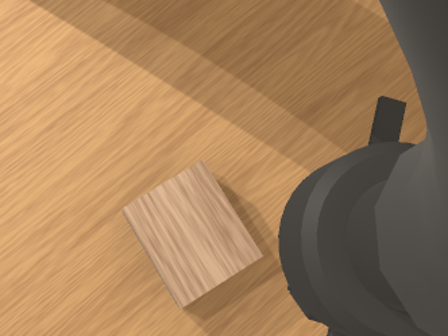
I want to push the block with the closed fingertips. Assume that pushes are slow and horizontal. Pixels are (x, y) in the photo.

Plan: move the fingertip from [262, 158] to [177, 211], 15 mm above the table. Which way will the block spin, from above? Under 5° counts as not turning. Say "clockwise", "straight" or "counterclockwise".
counterclockwise

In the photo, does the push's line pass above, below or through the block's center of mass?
Above it

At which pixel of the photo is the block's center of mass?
[189, 233]

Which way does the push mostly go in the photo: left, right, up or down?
left
